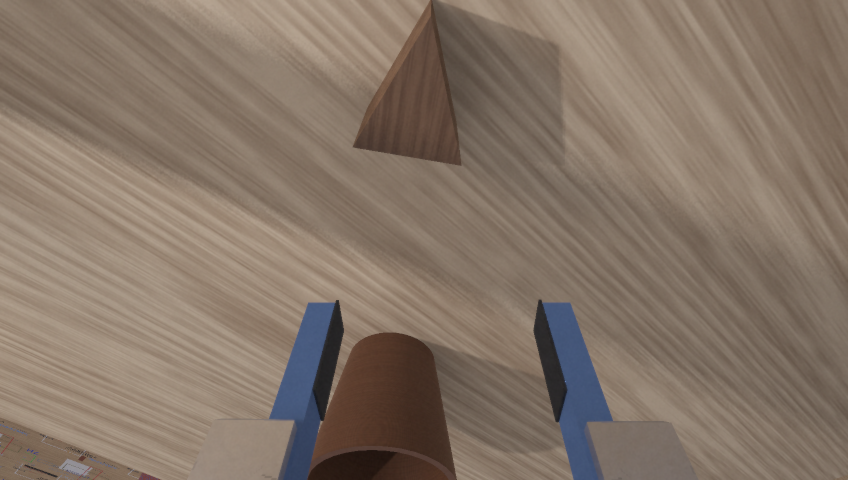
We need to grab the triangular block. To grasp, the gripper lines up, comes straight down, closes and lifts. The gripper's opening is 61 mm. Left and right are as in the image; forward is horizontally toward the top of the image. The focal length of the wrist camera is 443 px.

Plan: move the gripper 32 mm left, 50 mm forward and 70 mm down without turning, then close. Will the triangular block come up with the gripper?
No.

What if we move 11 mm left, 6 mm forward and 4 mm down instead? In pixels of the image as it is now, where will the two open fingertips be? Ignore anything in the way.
(305, 292) and (499, 291)

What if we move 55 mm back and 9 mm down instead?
(360, 396) and (511, 396)

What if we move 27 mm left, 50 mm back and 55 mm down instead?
(317, 308) and (443, 308)

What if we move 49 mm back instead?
(355, 409) and (516, 409)

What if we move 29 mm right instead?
(434, 316) and (629, 316)

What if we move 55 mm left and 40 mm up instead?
(87, 429) and (336, 431)

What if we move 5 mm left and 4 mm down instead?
(329, 306) and (517, 306)

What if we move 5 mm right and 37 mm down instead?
(370, 246) and (529, 245)
